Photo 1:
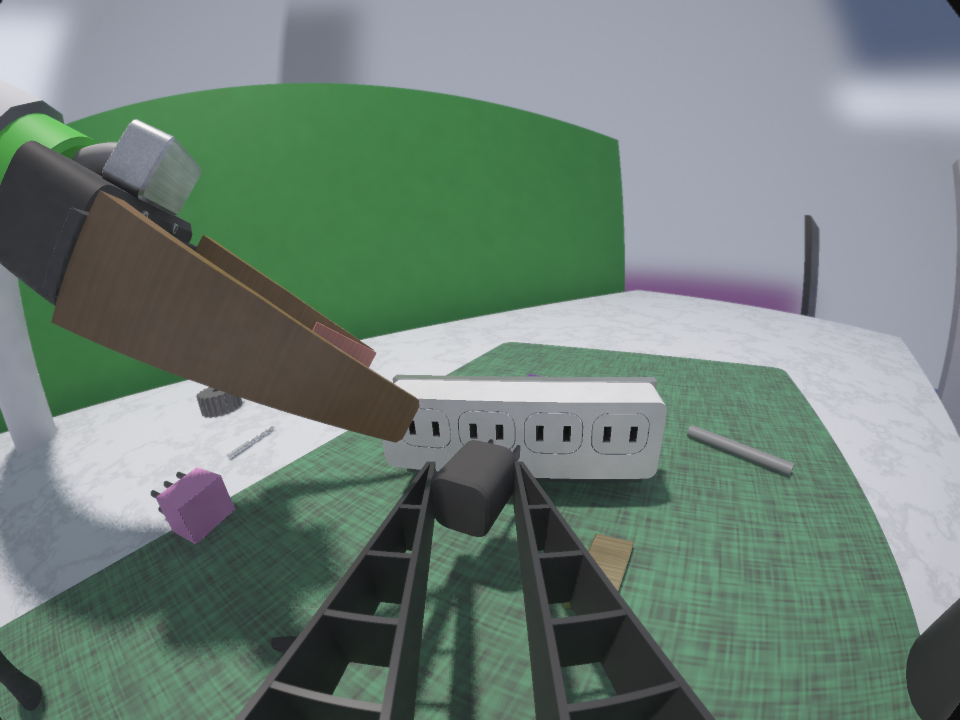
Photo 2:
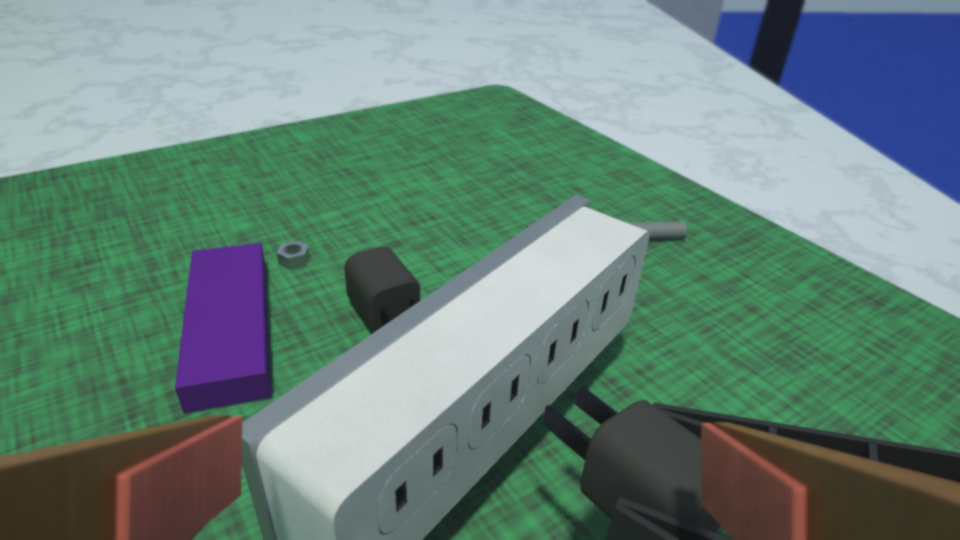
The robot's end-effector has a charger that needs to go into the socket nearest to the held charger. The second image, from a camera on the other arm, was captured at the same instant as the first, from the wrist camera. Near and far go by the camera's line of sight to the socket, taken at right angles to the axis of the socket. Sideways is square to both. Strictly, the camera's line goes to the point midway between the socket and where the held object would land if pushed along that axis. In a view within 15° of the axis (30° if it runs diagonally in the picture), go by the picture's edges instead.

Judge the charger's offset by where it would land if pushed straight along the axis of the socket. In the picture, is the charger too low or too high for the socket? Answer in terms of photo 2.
It's too high in the picture.

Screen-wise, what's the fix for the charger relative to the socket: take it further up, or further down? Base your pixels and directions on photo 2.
Take it further down on the screen.

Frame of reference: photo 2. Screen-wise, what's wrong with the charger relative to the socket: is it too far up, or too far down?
It's too far up on the screen.

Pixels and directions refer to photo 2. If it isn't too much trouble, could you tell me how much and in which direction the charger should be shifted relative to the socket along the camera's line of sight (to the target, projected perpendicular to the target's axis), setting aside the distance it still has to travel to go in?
8 mm toward the camera

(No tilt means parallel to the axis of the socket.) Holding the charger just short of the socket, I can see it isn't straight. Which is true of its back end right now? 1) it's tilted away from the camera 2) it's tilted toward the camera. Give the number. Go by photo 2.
2

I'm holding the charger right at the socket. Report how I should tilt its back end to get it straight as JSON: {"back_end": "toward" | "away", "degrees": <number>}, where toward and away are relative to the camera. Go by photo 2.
{"back_end": "away", "degrees": 9}

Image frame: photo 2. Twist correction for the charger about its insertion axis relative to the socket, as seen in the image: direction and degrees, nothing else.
counterclockwise 4°

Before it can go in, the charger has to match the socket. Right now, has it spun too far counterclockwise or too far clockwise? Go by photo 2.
clockwise

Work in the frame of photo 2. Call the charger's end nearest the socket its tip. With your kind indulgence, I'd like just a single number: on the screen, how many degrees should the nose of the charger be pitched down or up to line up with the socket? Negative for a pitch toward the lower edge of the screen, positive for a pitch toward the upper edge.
-9°
